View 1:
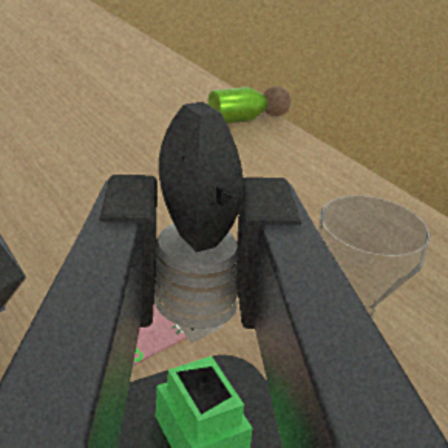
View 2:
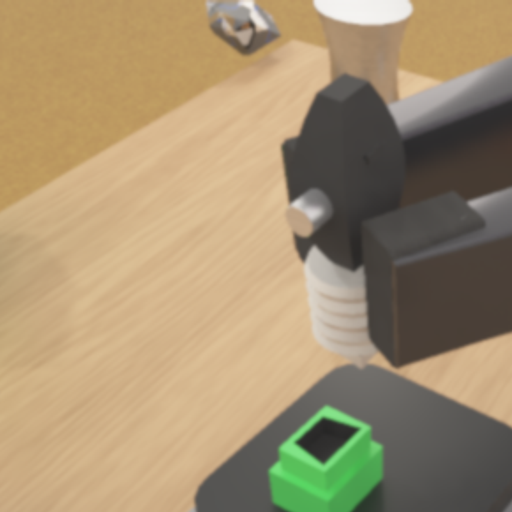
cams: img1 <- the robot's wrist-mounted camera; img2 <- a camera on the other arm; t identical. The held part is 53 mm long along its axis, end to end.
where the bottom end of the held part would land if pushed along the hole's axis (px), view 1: (187, 409)
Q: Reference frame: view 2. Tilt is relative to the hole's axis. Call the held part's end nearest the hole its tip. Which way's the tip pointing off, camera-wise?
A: Away from the camera.
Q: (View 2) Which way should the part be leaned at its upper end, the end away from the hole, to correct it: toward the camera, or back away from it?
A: Back away from it
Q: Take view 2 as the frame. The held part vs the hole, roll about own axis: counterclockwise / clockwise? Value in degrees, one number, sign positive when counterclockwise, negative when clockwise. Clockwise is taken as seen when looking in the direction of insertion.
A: 1.3
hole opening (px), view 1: (205, 386)
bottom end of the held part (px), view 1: (194, 321)
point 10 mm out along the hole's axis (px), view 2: (323, 404)
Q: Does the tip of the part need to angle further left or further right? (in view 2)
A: Further left
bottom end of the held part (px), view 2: (362, 343)
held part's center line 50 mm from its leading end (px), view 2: (344, 103)
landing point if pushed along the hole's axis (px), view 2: (363, 438)
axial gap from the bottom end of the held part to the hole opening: 27.2 mm
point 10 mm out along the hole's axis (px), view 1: (207, 356)
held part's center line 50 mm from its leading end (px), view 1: (201, 120)
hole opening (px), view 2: (325, 437)
